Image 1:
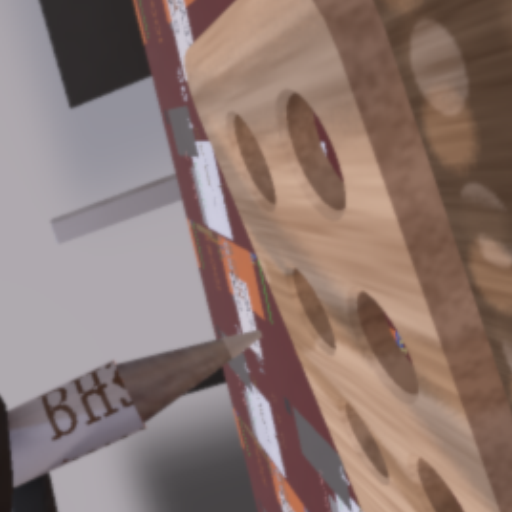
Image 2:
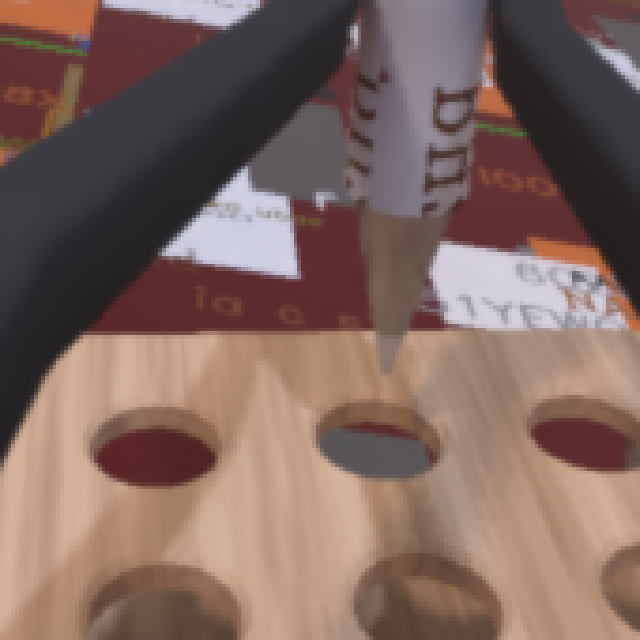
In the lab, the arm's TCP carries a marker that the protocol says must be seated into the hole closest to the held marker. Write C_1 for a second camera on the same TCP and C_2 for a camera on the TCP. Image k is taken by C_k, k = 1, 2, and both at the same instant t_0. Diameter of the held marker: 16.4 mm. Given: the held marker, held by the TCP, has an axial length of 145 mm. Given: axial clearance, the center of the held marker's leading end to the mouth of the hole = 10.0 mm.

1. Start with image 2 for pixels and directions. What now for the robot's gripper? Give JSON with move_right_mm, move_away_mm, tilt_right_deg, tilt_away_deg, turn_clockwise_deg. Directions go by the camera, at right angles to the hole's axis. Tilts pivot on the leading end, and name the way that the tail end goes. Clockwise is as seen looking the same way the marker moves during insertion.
{"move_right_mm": 0.0, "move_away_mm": -0.1, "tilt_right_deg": 0, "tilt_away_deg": 0, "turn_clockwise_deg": 0}
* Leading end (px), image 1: [260, 333]
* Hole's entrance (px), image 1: [309, 310]
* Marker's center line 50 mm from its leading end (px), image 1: [40, 435]
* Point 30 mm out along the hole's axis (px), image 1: [167, 376]
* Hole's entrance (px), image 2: [379, 432]
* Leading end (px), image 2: [385, 371]
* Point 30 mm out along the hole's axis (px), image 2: [399, 244]
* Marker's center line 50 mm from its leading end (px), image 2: [421, 36]
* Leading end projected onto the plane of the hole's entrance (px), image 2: [379, 432]
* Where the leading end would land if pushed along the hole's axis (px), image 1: [309, 310]
